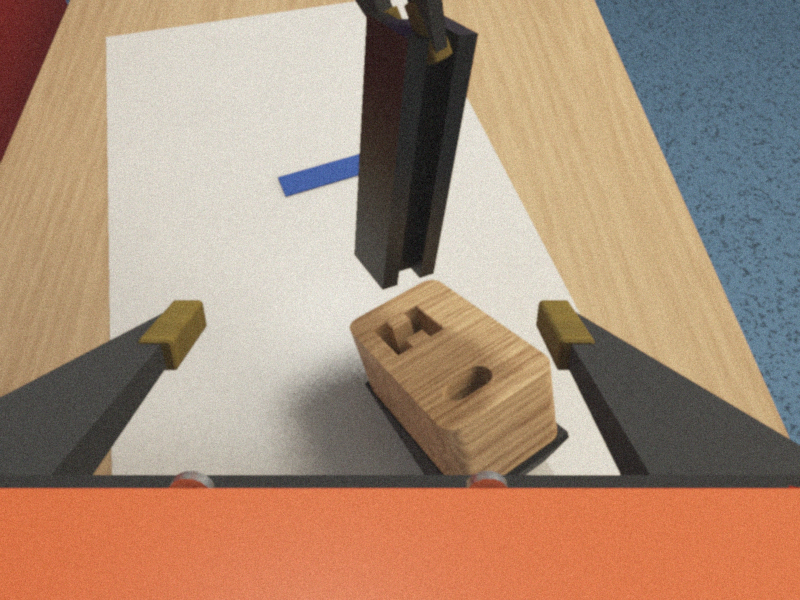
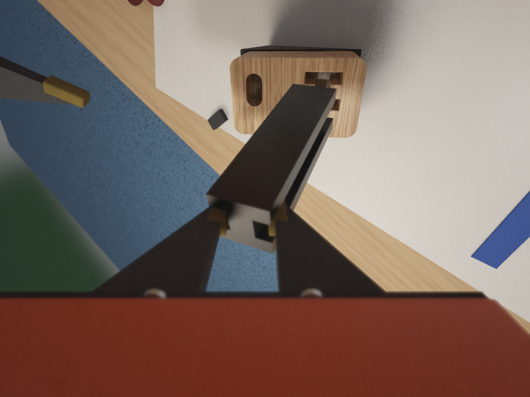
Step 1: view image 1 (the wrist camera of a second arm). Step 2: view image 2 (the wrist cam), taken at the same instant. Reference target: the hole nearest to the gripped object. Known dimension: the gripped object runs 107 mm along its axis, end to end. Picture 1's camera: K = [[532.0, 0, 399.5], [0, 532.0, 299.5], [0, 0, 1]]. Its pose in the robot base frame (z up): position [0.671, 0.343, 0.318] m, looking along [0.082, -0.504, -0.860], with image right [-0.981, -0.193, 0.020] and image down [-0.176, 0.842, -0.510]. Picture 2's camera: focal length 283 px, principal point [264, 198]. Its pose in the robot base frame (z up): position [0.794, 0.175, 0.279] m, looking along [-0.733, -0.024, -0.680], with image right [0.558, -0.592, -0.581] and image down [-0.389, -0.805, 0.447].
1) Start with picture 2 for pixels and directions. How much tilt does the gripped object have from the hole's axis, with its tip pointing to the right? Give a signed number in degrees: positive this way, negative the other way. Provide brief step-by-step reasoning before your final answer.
Tip at [313, 106]
50 mm back along its center line: [287, 149]
If it were straight, that would be at [312, 132]
The difference has a component of 24.6 px to the left
At about 1.89 px/mm, that's 24.6 / 1.89 = 13.0 mm
Its back end leans asin(13.0 / 50) = 15° that way, so its tip points to the right
So: 15
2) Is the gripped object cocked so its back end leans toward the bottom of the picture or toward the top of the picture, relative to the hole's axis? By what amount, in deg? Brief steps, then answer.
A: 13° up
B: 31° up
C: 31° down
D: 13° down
Tip at [313, 106]
50 mm back along its center line: [287, 149]
If it were straight, that would be at [312, 132]
The difference has a component of 20.2 px toward the bottom of the picture
At about 1.78 px/mm, that's 20.2 / 1.78 = 11.3 mm
Its back end leans asin(11.3 / 50) = 13° that way, so its tip points toward the top of the picture
So: D
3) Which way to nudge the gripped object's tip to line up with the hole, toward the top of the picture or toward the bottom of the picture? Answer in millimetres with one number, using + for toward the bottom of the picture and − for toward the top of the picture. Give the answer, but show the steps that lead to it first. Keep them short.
Tip at [313, 106], hole at [322, 91]
Gap along the axis ≈ 45.4 mm
Pushed straight in, it lands at [313, 91]
Its miss has a component of 0.3 px toward the bottom of the picture
Scale that way ≈ 1.32 px/mm
Offset = 0.3 / 1.32 = 0.2 mm
So: -0.2
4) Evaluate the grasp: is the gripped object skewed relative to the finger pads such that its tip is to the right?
Yes
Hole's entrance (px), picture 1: [406, 328]
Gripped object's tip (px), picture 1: [393, 264]
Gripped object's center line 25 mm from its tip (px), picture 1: [398, 221]
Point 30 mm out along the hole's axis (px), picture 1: [393, 284]
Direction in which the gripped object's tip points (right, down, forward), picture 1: [-0.10, 0.73, 0.67]
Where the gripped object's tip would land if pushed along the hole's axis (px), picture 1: [414, 334]
